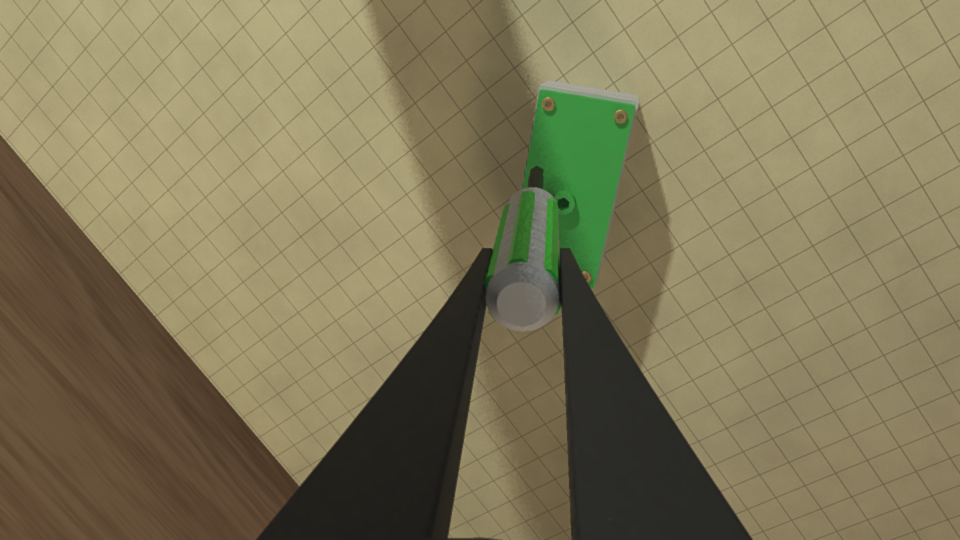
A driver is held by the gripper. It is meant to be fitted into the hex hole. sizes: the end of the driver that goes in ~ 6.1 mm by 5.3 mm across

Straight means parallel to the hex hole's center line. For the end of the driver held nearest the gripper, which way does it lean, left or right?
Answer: right

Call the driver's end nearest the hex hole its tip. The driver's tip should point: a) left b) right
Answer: b

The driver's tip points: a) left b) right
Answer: a

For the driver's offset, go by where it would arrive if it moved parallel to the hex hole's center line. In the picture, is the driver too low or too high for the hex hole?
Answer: It's too high in the picture.

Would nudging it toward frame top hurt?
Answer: Yes

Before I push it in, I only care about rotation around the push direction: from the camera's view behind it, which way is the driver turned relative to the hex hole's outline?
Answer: Counterclockwise

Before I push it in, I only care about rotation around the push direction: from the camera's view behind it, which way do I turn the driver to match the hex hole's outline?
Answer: Clockwise

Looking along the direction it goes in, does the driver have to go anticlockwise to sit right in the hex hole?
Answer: No

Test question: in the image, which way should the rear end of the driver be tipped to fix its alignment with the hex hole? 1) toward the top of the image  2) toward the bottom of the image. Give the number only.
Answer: 1

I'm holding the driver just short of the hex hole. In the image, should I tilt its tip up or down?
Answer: Down

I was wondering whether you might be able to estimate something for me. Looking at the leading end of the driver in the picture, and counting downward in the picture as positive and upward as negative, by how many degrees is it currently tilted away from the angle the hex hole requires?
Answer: -4°

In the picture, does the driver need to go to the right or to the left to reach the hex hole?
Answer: It needs to go to the right.

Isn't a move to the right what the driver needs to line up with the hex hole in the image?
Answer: Yes

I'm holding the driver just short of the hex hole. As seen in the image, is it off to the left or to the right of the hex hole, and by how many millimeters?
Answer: To the left, 8.0 mm
